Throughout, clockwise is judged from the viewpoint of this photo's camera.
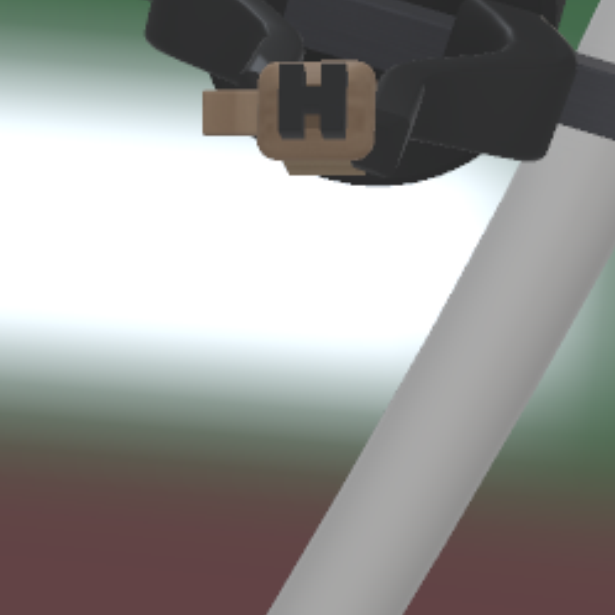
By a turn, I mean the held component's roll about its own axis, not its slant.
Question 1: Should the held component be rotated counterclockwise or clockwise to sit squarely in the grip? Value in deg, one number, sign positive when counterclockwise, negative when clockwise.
-17
